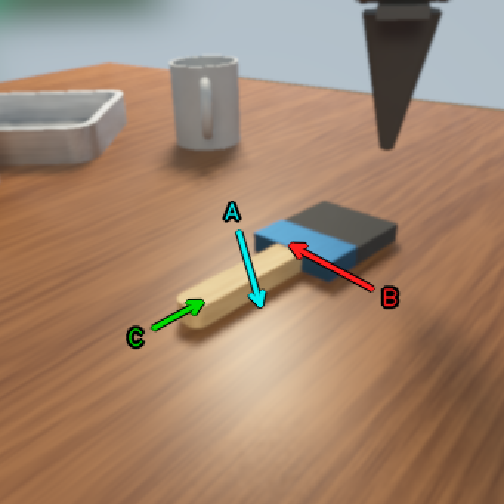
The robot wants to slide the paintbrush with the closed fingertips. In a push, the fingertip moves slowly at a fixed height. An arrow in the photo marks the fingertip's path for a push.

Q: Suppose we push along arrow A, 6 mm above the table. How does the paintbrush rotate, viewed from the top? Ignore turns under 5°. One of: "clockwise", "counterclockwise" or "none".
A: counterclockwise
